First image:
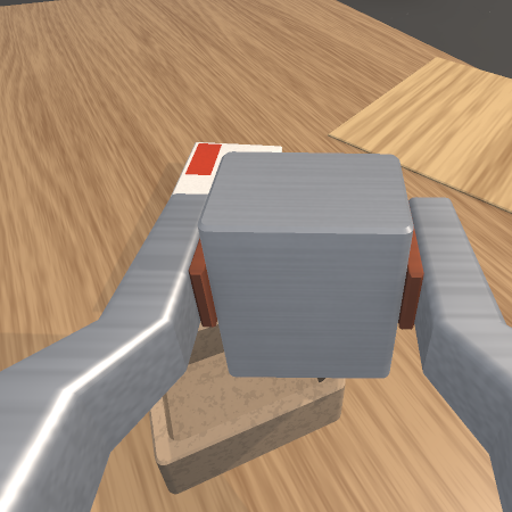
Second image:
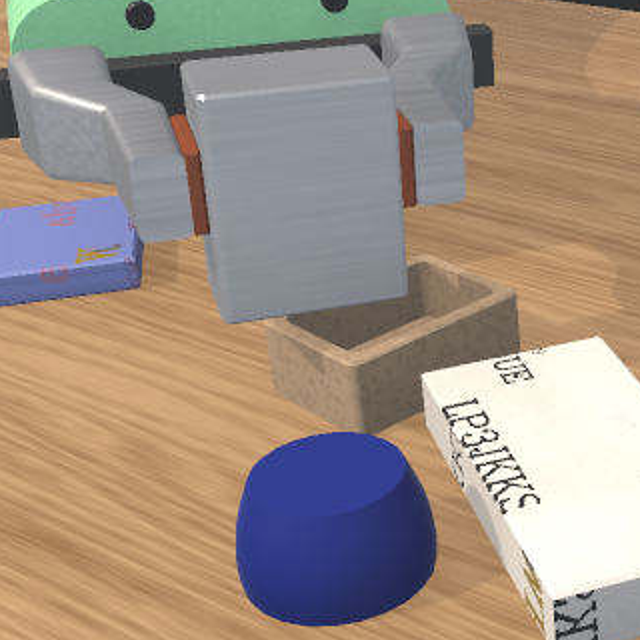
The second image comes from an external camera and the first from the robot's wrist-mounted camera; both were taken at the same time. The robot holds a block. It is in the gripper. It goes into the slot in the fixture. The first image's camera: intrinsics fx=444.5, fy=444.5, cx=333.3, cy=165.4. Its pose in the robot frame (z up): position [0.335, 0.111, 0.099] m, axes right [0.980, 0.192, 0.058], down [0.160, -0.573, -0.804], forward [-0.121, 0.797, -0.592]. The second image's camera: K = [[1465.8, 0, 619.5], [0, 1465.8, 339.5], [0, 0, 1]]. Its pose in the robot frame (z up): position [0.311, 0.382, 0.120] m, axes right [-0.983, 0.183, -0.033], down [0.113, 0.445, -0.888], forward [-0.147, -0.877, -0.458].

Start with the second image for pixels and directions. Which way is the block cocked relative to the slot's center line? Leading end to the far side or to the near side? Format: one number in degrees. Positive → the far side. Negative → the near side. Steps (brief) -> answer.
If it were straight, the block would be seen about 66° from end-on
It's seen about 65° from end-on
Its rear end leans 66 - 65 = 1° to the near side, so its leading end points to the far side
Answer: +1

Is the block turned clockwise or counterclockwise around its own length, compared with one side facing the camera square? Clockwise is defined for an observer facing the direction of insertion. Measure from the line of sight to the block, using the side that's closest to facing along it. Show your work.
Across its leading end, its midline runs from [219, 301] to [392, 275]
Square to the camera, that would run from [218, 295] to [395, 280]
So it's rolled about 9° counterclockwise
Answer: counterclockwise

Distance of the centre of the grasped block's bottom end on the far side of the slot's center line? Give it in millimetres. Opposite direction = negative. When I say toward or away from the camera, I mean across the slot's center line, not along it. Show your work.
The second image: leading end at [307, 288], slot at [391, 304]
The first image: leading end at [311, 332], slot at [241, 361]
Let g be the gap along the axis, d the offset away from the second image's camera, and s the offset to the right in the second image
s ≈ -13.2 mm
In the second image it looks 4.1 mm out along the axis: 0.9 g + 0.43 d + 0.01 s = 4.1
In the first image it looks 2.4 mm out along the axis: 0.51 g - 0.78 d + 0.36 s = 2.4
Solving: g = 6.9 mm, d = -4.6 mm
Answer: -4.6

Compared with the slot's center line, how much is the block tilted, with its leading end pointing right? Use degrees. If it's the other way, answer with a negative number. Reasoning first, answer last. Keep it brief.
Leading end at [307, 288]
30 mm back along its center line: [290, 110]
If it were straight, that would be at [281, 110]
The difference has a component of 8.4 px right
At about 6.69 px/mm, that's 8.4 / 6.69 = 1.3 mm
Its rear end leans asin(1.3 / 30) = 2° that way, so its leading end points left
Answer: -2

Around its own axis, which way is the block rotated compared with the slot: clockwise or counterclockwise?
clockwise
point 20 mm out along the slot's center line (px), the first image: [233, 299]
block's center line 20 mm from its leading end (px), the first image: [309, 262]
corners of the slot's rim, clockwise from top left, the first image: [154, 345], [294, 298], [331, 377], [169, 445]
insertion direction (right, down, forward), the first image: [-0.06, 0.80, 0.59]
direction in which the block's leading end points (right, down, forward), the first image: [-0.02, 0.82, 0.58]
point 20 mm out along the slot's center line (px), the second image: [378, 193]
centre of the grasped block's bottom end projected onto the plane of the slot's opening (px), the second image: [313, 326]
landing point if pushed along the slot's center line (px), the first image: [310, 352]
